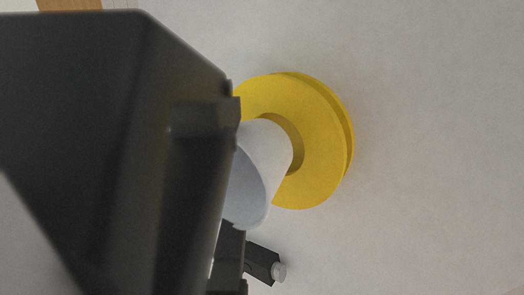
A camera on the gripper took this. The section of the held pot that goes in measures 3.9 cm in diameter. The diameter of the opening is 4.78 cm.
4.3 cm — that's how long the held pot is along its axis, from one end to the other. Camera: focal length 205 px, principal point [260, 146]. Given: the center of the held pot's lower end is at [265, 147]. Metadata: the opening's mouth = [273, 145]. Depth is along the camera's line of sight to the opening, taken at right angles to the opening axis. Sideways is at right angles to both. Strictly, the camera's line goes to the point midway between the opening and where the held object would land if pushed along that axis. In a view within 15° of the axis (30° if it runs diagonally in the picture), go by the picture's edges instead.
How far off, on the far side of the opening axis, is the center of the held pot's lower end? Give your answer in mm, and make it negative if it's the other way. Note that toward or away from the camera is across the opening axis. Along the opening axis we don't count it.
-4.3
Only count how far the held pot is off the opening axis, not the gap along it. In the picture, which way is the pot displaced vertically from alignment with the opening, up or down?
Up
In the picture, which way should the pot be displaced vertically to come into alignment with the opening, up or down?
Down
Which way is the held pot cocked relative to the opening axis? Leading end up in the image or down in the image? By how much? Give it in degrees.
3° up
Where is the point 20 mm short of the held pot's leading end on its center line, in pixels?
[246, 161]
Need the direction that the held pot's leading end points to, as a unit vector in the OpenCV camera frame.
[0.54, -0.38, 0.75]
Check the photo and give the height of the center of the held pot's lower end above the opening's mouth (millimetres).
12.8
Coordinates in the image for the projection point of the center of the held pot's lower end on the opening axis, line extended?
[262, 152]
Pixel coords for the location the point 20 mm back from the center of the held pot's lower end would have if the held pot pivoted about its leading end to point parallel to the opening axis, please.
[245, 160]
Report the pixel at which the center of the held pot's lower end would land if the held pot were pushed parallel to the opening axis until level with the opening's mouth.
[275, 140]
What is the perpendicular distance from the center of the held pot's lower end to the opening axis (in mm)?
4.7
